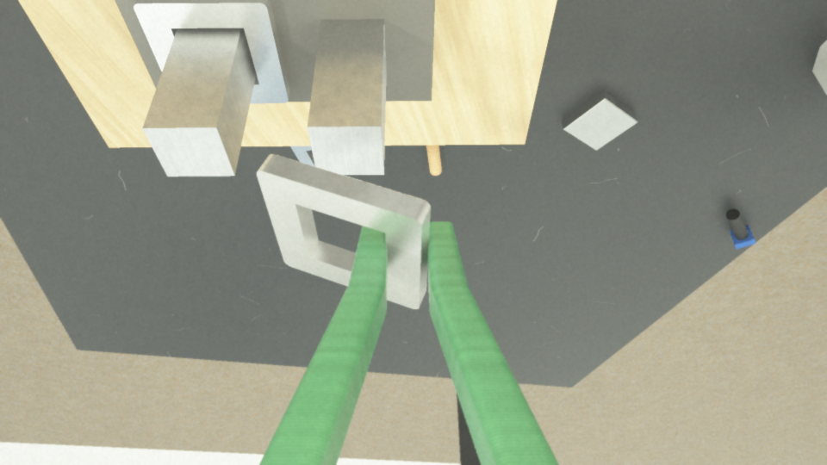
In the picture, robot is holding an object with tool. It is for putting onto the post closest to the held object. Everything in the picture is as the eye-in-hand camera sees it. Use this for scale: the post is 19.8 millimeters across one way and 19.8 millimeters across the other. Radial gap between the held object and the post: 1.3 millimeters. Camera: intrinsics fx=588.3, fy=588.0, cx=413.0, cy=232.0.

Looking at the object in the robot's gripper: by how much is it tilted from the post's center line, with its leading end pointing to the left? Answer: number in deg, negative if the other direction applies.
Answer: -22
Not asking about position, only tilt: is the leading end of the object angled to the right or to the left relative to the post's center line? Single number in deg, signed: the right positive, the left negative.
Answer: 22
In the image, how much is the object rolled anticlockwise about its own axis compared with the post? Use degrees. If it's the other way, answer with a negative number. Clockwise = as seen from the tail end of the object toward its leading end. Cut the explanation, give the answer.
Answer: 0
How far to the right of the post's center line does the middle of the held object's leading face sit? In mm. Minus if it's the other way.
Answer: 3
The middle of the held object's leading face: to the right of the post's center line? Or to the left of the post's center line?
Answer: right
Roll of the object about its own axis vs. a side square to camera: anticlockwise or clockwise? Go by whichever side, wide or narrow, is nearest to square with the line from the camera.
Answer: anticlockwise
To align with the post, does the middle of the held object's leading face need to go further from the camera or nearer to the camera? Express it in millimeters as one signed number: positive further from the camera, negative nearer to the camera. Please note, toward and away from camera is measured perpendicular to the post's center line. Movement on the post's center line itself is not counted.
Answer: 5
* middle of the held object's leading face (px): [353, 228]
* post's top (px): [347, 152]
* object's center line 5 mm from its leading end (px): [345, 243]
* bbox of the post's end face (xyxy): [307, 126, 384, 175]
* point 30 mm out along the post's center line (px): [341, 240]
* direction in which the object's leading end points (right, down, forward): [0.36, -0.76, 0.54]
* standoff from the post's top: 30 mm
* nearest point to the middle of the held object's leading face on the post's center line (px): [341, 239]
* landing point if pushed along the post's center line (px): [358, 139]
